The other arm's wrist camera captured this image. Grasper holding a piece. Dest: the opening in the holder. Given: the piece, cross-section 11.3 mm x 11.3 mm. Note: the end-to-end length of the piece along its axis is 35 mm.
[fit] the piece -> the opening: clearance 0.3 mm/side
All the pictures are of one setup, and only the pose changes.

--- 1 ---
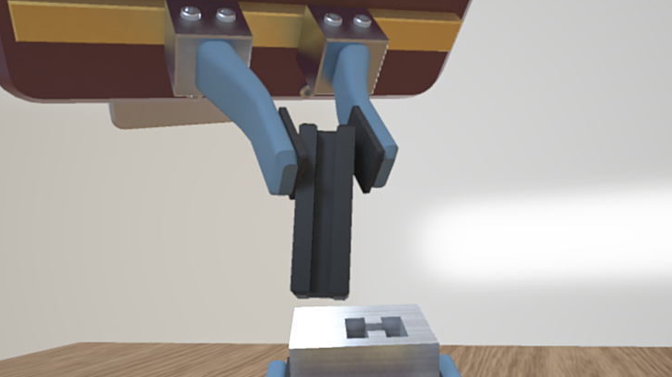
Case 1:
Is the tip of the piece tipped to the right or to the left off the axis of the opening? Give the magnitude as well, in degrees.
Left, 3.6°

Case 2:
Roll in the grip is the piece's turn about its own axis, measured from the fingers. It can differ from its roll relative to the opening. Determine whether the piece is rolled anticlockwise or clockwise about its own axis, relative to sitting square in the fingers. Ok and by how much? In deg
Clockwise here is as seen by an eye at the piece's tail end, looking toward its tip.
Clockwise, 21.6°
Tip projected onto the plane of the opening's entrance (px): (321, 328)
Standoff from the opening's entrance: 6 mm

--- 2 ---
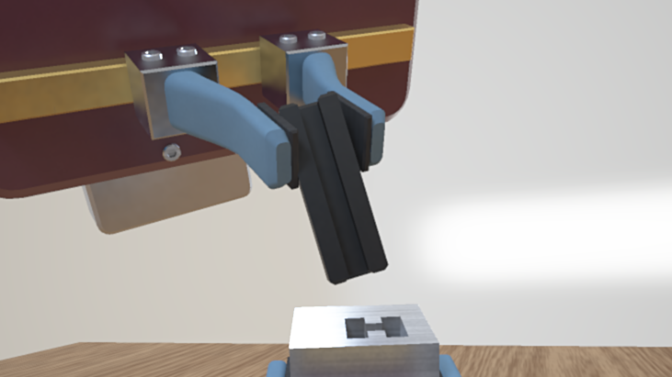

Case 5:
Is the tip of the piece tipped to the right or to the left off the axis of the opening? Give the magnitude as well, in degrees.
Right, 15.5°

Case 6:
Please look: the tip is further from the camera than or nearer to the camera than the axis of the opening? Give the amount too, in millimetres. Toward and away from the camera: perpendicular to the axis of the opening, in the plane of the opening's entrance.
Nearer, 2 mm

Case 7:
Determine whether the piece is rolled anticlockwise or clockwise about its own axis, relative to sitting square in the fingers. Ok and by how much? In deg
Clockwise, 20.6°
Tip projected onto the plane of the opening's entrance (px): (358, 330)
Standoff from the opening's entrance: 11 mm

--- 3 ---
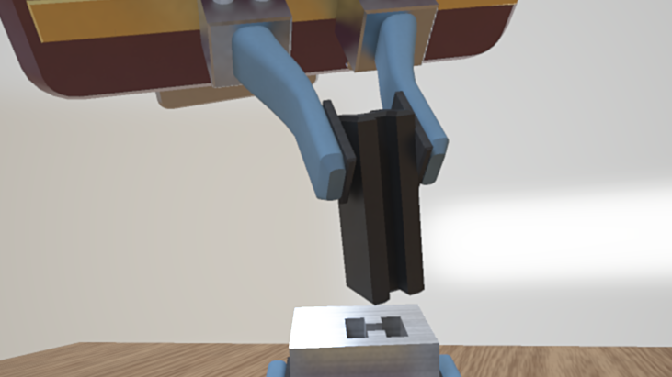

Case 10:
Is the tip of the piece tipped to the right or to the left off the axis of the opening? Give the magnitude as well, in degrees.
Right, 3.4°

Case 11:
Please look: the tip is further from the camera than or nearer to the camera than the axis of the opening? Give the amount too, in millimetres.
0 mm

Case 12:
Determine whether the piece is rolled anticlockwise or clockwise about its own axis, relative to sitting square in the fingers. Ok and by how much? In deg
Anticlockwise, 8.0°
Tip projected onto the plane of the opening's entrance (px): (385, 327)
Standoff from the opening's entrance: 7 mm

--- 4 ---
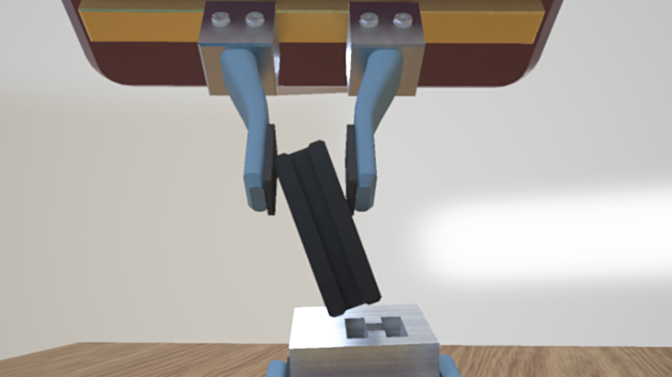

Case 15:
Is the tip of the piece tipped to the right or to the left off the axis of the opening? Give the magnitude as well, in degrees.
Right, 18.8°

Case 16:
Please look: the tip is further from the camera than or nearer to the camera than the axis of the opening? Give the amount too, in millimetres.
Further, 6 mm

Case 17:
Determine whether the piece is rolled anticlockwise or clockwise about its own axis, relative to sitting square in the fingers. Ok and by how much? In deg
Clockwise, 1.2°
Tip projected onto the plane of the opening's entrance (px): (355, 317)
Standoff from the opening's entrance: 3 mm
